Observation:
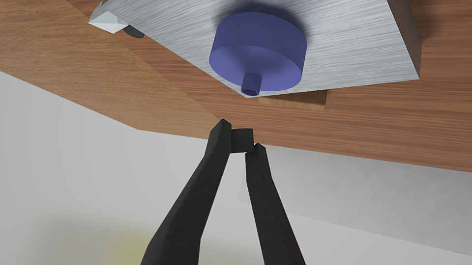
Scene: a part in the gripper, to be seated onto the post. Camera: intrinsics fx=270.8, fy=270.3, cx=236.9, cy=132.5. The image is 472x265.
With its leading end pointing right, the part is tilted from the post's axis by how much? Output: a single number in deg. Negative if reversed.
-17
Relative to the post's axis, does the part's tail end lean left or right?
Right
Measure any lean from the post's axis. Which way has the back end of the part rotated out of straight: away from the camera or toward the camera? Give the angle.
Away from the camera, 8°
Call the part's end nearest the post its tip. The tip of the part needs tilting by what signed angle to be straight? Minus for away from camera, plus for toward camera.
-8°
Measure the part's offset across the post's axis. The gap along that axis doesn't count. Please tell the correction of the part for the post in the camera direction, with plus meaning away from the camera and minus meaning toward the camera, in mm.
-2.8 mm
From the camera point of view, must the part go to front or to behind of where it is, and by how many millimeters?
To front, 2.8 mm
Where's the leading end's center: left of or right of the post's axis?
Left
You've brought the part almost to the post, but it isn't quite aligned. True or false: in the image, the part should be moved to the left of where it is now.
False
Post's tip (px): [249, 92]
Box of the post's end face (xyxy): [240, 88, 259, 96]
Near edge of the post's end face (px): [250, 89]
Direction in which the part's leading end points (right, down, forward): [-0.08, -0.99, 0.08]
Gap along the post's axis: 25.5 mm
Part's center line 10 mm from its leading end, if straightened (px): [235, 144]
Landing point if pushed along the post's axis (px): [246, 93]
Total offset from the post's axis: 3.4 mm
